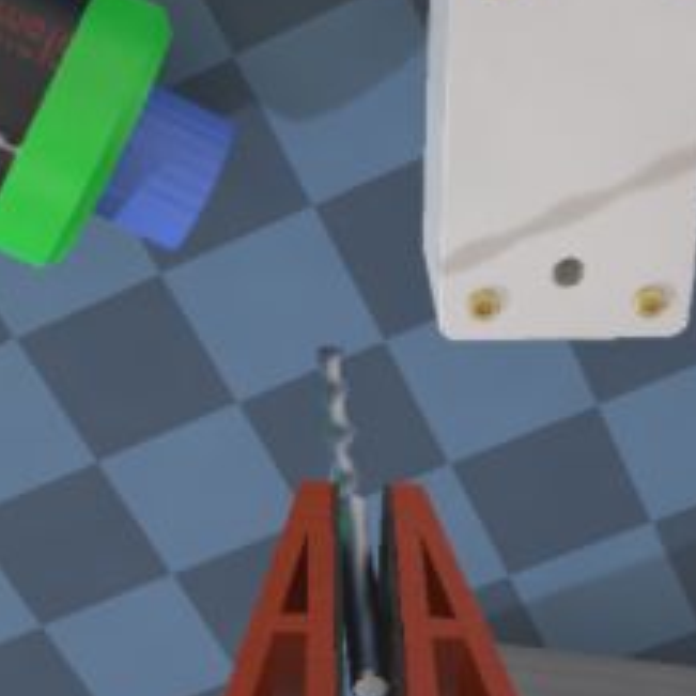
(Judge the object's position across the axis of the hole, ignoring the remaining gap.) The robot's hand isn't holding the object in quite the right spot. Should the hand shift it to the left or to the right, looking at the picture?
It should shift it to the right.

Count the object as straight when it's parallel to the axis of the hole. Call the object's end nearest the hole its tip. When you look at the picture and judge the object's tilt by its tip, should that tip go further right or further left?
The tip should go further right.
